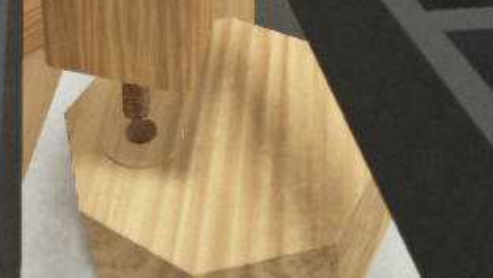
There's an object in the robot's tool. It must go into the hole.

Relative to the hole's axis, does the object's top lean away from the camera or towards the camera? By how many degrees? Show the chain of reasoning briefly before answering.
Tip at (136, 112)
20 mm back along its center line: (134, 36)
If it were straight, that would be at (120, 43)
The difference has a component of 5.0 px away from the camera
At about 3.33 px/mm, that's 5.0 / 3.33 = 1.5 mm
Its top leans asin(1.5 / 20) = 4° that way, so its tip points towards the camera
Answer: Away, 4°
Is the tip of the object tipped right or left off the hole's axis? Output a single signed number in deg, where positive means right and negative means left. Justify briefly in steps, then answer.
Tip at (136, 112)
20 mm back along its center line: (134, 36)
If it were straight, that would be at (120, 43)
The difference has a component of 15.1 px right
At about 4.82 px/mm, that's 15.1 / 4.82 = 3.1 mm
Its top leans asin(3.1 / 20) = 9° that way, so its tip points left
Answer: -9
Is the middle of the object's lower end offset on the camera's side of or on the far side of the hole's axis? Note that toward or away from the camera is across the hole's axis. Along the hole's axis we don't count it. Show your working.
Tip at (136, 112), hole at (140, 131)
Gap along the axis ≈ 9.8 mm
Pushed straight in, it lands at (143, 143)
Its miss has a component of 13.3 px towards the camera
Scale that way ≈ 3.56 px/mm
Offset = 13.3 / 3.56 = 3.7 mm
Answer: Camera's side
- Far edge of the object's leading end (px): (134, 103)
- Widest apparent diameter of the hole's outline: 33 px
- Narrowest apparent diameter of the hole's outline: 26 px
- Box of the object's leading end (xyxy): [123, 103, 149, 121]
